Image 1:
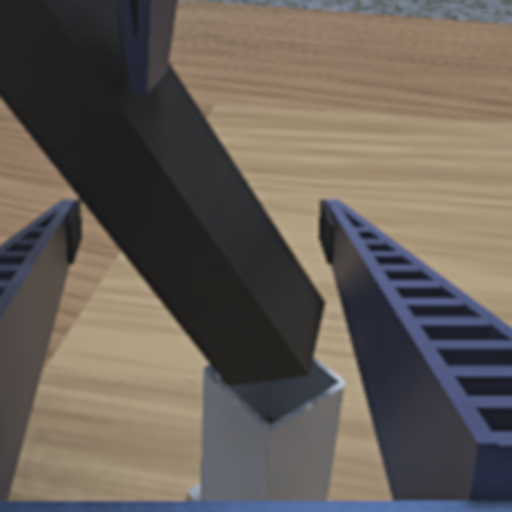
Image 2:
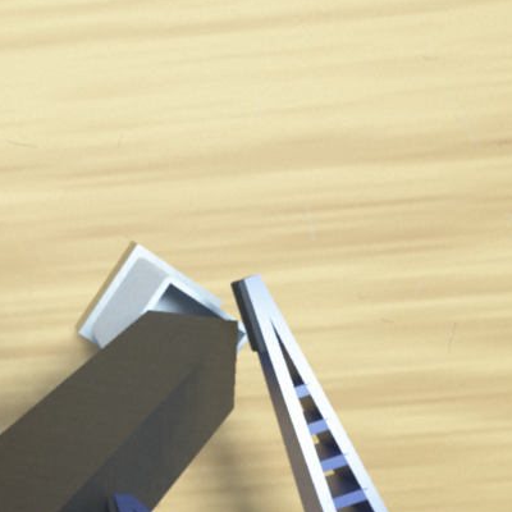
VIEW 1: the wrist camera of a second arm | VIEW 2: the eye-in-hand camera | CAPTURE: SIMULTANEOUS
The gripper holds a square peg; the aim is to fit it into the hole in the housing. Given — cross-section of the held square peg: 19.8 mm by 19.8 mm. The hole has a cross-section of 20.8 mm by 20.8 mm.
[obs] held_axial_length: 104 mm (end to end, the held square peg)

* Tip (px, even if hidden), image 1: (279, 347)
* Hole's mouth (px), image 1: (273, 374)
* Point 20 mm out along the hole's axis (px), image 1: (279, 304)
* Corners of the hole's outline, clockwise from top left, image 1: (207, 367), (276, 331), (340, 381), (269, 425)
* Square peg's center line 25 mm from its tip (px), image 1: (222, 267)
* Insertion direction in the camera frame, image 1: [-0.02, 0.87, 0.50]
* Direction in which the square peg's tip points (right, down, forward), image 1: [0.51, 0.74, 0.43]
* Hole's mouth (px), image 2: (181, 347)
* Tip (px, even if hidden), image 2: (192, 357)
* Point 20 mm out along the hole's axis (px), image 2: (199, 365)
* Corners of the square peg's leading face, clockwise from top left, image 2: (154, 313), (234, 323), (230, 401), (153, 389)
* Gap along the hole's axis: 9 mm
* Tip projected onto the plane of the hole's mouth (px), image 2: (184, 349)
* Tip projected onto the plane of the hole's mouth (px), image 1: (276, 377)
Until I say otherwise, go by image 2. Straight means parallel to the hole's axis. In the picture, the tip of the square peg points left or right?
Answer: right
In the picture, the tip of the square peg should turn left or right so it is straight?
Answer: left
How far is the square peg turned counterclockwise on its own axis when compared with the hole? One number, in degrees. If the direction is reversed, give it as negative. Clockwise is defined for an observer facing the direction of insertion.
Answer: 33
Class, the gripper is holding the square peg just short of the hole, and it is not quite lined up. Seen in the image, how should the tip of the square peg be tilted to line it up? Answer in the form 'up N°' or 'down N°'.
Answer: down 10°
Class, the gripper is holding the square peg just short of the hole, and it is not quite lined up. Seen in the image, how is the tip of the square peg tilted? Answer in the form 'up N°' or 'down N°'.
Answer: up 10°
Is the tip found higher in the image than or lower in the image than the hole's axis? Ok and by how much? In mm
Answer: 1 mm lower
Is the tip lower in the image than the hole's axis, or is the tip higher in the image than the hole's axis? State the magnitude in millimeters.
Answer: 1 mm lower
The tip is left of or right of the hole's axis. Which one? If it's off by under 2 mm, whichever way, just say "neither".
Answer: neither
